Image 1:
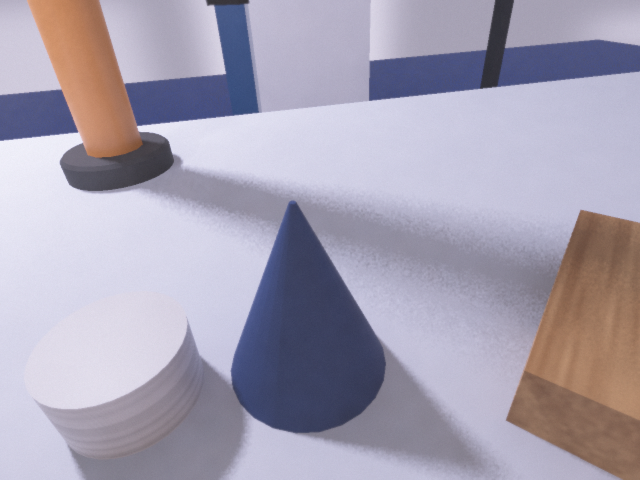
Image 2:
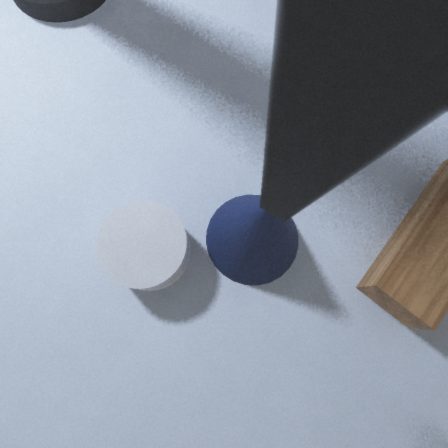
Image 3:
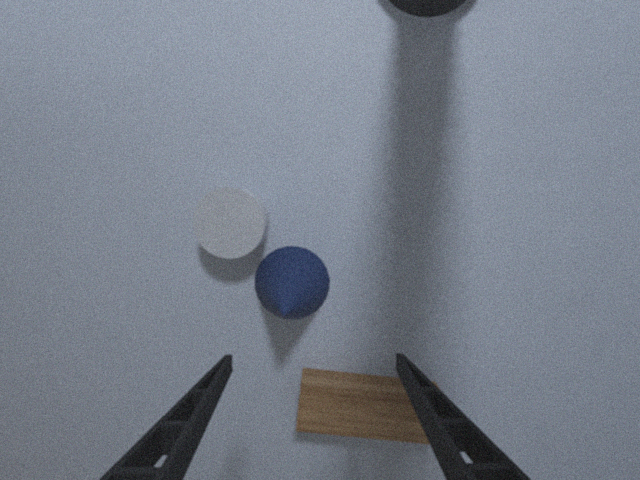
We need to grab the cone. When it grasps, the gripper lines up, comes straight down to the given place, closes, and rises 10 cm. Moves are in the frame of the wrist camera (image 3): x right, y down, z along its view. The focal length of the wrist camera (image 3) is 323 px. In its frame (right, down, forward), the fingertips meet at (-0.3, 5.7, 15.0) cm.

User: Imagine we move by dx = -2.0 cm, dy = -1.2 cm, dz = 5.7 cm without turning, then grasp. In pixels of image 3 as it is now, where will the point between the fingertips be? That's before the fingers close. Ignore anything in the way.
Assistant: (285, 310)

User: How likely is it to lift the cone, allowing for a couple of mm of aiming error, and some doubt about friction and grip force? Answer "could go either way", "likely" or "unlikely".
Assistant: likely

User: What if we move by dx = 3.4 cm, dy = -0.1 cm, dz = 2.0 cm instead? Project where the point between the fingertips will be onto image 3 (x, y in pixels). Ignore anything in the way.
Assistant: (379, 345)

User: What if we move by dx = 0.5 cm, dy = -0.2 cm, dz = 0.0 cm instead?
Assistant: (325, 357)

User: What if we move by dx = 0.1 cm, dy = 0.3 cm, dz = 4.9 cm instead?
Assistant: (317, 336)

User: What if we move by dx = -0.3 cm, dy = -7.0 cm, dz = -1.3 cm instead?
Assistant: (305, 209)
